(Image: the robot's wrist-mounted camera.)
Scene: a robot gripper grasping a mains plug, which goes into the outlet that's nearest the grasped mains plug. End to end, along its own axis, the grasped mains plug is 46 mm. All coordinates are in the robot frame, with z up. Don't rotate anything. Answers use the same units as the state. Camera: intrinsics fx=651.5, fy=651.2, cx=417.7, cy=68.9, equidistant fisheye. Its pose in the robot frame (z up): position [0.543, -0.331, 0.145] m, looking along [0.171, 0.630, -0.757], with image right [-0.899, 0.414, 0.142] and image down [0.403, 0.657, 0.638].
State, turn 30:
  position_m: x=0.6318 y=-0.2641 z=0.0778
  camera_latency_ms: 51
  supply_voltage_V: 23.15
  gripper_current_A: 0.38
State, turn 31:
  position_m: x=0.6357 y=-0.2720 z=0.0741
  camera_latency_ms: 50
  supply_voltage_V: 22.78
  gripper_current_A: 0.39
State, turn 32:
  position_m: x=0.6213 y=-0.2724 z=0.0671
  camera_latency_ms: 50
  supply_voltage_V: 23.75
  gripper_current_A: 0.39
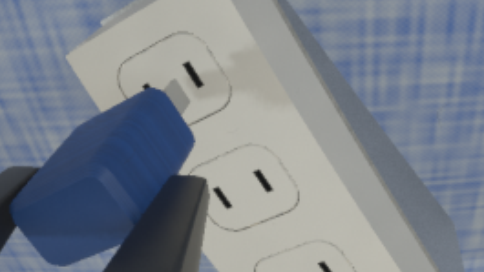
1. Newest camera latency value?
50 ms
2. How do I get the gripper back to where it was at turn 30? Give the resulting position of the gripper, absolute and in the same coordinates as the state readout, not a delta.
x=0.6318 y=-0.2641 z=0.0778
